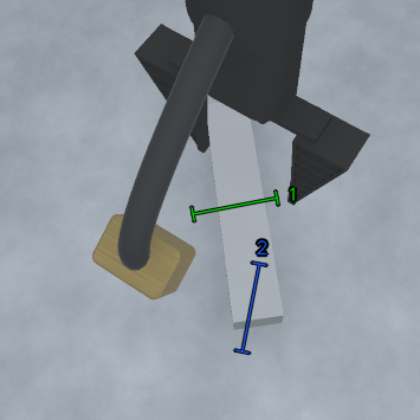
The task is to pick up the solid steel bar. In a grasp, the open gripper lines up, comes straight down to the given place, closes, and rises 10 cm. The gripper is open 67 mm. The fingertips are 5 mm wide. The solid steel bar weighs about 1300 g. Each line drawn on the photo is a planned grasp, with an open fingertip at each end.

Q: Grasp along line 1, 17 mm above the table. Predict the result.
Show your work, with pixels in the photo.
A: Open fingertips: (192, 214) and (276, 198)
Way in: clear.
The fingers overlap it by 7 mm from their tips.
Width at the pads: 36 mm
Once gripped, the pads press on it head-on.
Weight: about 1300 g
Center of mass: (240, 207), 1 mm horizontally from the middle of where it's gripped
The pads can hold that.
Answer: It's held firmly, and lifts cleanly.
